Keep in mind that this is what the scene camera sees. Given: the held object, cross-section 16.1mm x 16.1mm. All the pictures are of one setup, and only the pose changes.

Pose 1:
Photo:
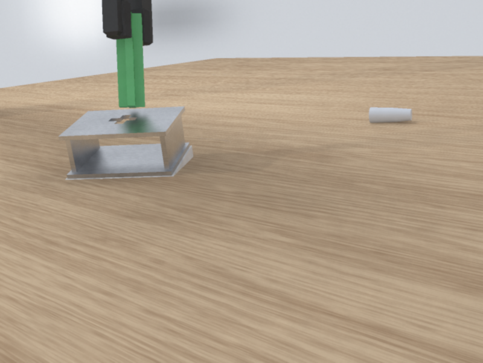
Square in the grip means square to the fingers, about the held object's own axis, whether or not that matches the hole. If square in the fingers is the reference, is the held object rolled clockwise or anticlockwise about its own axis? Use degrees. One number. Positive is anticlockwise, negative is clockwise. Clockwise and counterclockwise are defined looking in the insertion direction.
25

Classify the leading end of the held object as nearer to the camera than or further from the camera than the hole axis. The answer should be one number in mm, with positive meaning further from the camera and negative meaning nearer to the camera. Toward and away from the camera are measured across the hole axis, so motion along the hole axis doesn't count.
10

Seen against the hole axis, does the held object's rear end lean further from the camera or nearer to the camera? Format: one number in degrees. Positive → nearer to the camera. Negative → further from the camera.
-20

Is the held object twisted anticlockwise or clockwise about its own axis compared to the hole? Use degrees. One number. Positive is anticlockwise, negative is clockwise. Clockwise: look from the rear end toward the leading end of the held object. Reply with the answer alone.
16

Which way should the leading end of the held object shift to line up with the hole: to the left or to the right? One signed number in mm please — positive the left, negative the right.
7

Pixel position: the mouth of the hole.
(122, 119)

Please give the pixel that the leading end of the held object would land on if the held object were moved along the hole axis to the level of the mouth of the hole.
(133, 113)

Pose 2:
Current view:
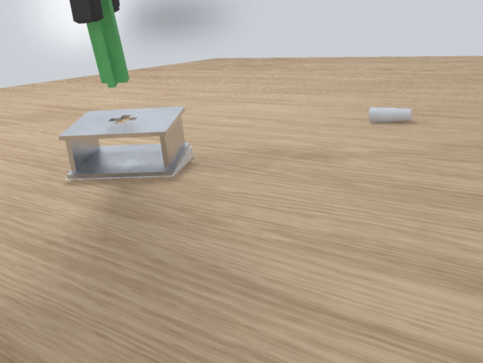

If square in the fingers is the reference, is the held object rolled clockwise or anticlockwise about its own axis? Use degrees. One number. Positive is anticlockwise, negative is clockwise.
0

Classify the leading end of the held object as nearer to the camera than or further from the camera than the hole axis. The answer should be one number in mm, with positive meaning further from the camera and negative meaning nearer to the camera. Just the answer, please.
0

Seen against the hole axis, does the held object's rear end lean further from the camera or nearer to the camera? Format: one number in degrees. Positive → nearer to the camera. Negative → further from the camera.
12

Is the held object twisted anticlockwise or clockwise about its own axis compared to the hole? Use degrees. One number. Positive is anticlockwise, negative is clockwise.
0

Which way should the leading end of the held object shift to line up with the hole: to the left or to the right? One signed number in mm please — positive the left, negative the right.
0

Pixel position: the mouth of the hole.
(122, 119)

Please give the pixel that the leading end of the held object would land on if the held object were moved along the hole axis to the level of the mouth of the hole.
(122, 119)
